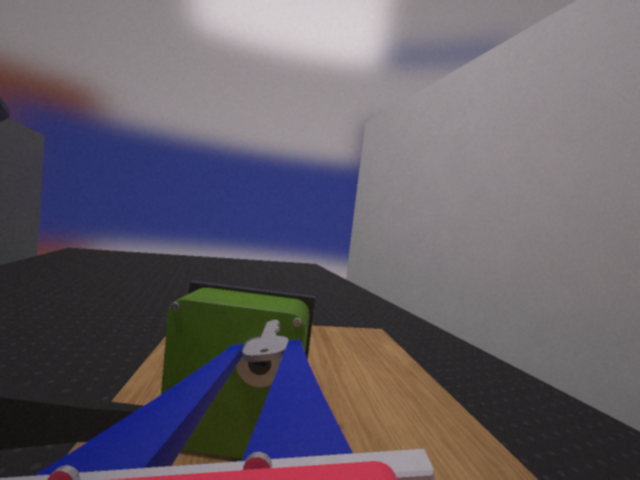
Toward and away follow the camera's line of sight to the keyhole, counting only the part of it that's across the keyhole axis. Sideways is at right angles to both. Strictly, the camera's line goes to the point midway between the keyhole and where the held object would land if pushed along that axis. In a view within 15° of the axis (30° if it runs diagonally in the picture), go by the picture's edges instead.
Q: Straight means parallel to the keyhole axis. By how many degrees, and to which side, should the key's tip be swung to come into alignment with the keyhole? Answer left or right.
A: 4 degrees, right

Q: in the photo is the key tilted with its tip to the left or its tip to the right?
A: left

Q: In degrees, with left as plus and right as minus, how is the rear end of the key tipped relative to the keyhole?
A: -4°

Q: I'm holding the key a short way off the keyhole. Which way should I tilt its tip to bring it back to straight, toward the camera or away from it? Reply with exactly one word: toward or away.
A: toward

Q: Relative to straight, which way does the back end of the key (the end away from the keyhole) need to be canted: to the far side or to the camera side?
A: Far side

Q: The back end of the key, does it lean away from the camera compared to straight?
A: No

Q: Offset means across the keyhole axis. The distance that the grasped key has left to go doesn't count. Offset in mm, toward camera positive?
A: 28.8 mm

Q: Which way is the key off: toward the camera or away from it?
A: Toward the camera, 28.8 mm.

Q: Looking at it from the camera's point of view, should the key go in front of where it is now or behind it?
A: behind

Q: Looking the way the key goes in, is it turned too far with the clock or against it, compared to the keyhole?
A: Against it
